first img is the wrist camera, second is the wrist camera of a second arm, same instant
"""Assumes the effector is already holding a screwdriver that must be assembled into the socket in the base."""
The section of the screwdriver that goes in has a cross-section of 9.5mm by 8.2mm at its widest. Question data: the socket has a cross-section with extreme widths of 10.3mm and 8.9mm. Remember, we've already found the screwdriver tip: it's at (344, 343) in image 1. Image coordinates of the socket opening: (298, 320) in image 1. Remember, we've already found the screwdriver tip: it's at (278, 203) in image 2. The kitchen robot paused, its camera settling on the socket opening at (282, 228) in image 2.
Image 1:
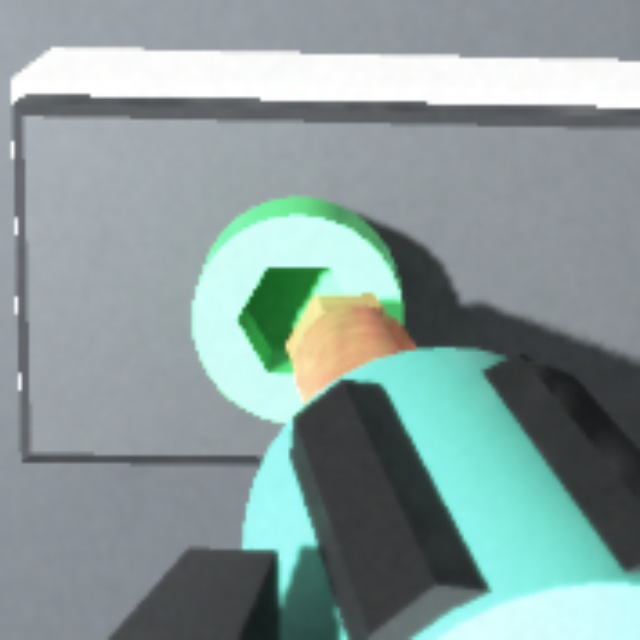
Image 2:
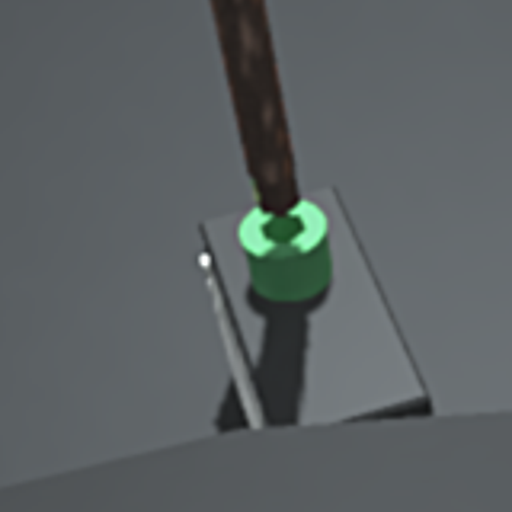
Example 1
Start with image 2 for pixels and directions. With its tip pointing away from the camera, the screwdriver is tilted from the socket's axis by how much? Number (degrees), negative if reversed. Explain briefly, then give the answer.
If it were straight, the screwdriver would be seen about 51° from end-on
It's seen about 46° from end-on
Its back end leans 51 - 46 = 5° nearer to the camera, so its tip points further from the camera
=> 5

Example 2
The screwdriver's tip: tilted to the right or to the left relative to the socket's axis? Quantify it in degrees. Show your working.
Tip at (278, 203)
30 mm back along its center line: (255, 87)
If it were straight, that would be at (252, 79)
The difference has a component of 1.2 px to the right
At about 5.47 px/mm, that's 1.2 / 5.47 = 0.2 mm
Its back end leans asin(0.2 / 30) = 0° that way
=> 0 deg

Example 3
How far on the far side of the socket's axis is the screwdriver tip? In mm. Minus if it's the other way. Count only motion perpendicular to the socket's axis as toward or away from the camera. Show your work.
Tip at (278, 203), socket at (282, 228)
Gap along the axis ≈ 9.6 mm
Pushed straight in, it lands at (286, 239)
Its miss has a component of 12.2 px nearer to the camera
Scale that way ≈ 3.22 px/mm
Offset = 12.2 / 3.22 = 3.8 mm
=> -3.8
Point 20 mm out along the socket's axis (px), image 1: (294, 363)
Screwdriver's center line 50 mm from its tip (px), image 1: (411, 479)
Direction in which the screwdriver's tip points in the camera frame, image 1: [-0.16, -0.27, 0.95]
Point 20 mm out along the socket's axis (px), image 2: (266, 151)
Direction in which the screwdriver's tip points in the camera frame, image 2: [0.03, 0.59, 0.81]
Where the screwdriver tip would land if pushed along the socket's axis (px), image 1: (344, 324)
